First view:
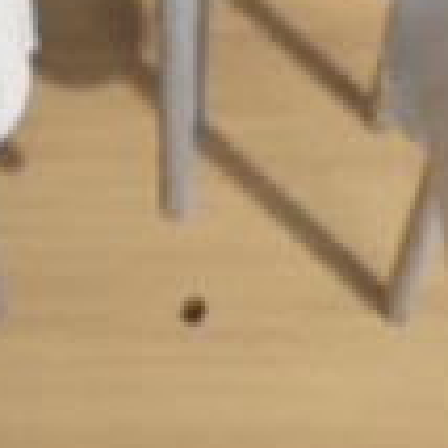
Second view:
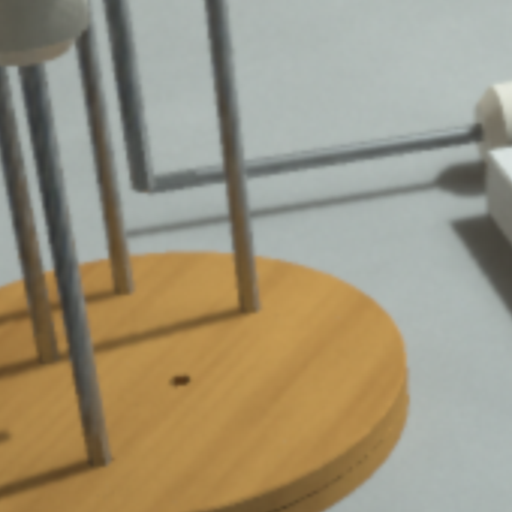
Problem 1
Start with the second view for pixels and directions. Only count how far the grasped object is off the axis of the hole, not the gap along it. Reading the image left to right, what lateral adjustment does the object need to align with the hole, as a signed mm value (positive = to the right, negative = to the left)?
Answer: +1.4 mm
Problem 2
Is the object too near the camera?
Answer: Yes
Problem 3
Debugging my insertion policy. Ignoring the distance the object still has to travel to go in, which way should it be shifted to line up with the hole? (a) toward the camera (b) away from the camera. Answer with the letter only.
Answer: b
